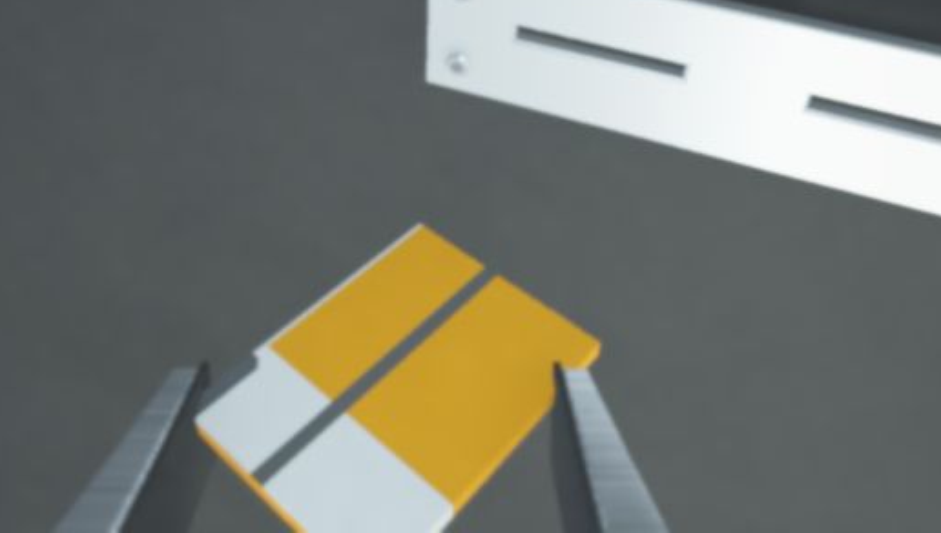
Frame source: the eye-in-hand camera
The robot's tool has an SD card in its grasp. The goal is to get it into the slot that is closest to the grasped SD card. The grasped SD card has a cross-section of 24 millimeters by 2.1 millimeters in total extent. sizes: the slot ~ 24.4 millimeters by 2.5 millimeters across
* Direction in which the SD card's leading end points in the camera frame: [0.66, -0.43, 0.61]
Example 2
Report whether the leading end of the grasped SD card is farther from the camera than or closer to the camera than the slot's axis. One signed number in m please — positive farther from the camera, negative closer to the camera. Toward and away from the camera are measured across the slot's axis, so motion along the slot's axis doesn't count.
0.0010
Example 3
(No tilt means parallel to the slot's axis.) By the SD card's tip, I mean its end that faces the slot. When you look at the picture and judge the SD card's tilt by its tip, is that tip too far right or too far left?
The tip is too far right.
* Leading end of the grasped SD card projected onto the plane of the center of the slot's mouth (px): (595, 59)
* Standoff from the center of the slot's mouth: 0.0433 m
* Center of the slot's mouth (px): (597, 53)
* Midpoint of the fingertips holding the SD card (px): (382, 410)
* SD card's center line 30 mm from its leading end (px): (288, 483)
